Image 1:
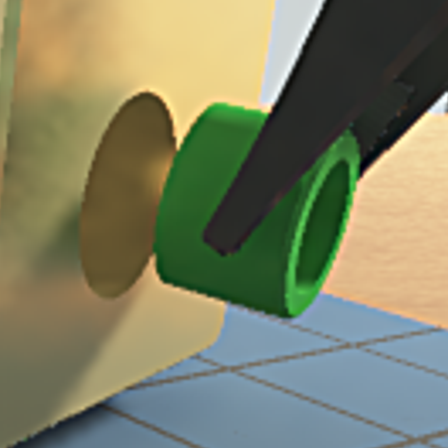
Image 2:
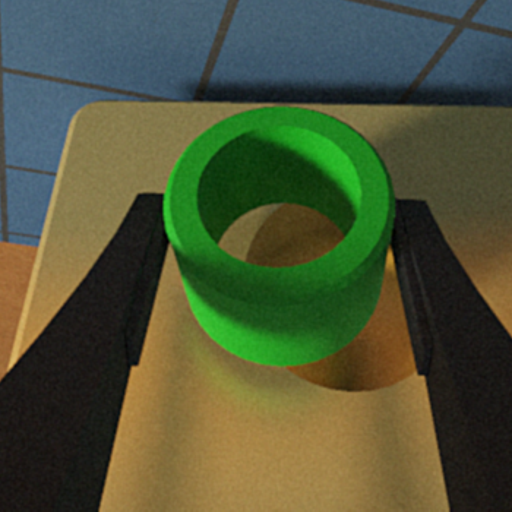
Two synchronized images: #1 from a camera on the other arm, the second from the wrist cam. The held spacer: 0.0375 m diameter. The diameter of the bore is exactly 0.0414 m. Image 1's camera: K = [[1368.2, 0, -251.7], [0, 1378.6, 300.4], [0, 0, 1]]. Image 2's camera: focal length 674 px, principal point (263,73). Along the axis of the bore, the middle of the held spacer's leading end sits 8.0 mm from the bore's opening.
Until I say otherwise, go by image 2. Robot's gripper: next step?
Swing the held spacer's tail end 2° right and 4° closer to the camera, pivoting on its leading end. Shift the held spacer 12.5 mm right and 1.9 mm farther from the camera. Then push it straight in.
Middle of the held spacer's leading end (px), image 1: (195,194)
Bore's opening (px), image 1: (130,196)
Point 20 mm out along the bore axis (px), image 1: (228,215)
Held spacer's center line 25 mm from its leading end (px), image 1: (321,227)
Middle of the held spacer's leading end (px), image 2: (283,264)
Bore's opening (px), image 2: (346,279)
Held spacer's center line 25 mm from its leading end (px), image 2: (278,192)
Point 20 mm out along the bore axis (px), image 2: (355,236)
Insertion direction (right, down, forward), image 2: [0.02, 0.62, 0.79]
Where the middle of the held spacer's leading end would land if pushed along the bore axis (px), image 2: (282,280)
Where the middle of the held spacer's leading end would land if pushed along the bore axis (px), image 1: (157,187)

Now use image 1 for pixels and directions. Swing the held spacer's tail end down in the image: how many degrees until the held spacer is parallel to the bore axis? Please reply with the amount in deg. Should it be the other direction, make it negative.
-4

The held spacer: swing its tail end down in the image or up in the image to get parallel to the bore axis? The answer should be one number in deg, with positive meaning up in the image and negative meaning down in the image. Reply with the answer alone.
+4
